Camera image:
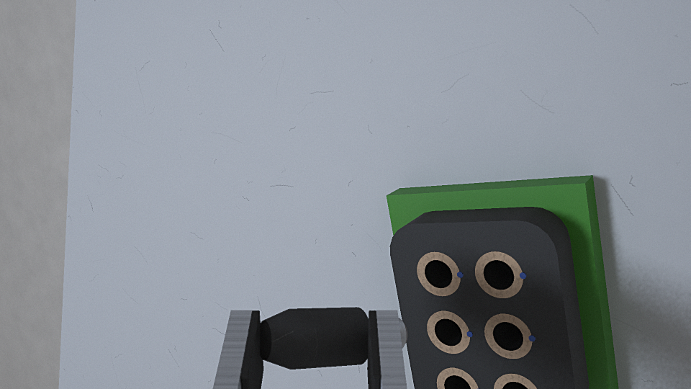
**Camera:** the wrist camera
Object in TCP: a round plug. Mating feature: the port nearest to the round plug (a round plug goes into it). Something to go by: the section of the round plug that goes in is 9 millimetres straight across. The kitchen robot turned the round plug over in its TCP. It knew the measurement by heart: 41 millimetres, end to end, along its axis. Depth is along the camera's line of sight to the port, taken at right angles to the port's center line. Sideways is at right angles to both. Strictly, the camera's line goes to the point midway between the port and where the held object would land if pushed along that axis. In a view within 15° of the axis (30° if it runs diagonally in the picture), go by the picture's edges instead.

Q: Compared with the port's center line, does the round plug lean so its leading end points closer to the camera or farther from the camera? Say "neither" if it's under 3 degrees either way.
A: Closer

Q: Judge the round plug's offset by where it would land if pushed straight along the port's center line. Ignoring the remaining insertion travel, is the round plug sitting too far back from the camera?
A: No.

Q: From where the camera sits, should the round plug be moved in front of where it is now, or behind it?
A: behind

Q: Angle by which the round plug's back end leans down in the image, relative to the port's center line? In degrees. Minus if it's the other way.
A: -32

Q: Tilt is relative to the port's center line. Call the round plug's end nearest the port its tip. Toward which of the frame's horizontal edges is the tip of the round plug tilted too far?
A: Toward the bottom edge

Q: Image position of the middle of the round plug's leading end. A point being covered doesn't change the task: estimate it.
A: x=401, y=333

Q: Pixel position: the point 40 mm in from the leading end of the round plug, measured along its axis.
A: x=266, y=340

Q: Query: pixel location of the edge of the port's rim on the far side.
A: x=429, y=282

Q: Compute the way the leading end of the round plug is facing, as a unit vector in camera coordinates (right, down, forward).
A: [0.89, 0.06, 0.46]

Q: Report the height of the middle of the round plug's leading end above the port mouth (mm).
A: 36.1 mm

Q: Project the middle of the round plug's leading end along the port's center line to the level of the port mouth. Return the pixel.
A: x=452, y=286

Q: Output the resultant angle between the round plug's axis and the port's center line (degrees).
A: 34 degrees
